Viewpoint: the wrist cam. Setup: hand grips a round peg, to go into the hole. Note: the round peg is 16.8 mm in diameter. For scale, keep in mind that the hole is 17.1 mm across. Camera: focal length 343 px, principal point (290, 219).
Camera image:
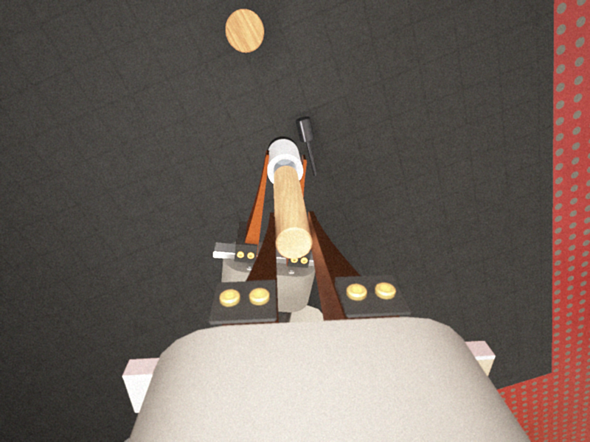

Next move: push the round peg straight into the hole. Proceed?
Yes. It's lined up and straight, so slide it straight in.
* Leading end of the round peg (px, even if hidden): (285, 177)
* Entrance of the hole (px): (285, 171)
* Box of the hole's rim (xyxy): [273, 159, 297, 182]
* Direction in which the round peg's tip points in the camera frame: [-0.06, -0.47, 0.88]
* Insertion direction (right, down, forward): [-0.06, -0.47, 0.88]
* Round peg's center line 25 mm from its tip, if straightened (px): (287, 192)
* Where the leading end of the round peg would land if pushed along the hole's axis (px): (285, 171)
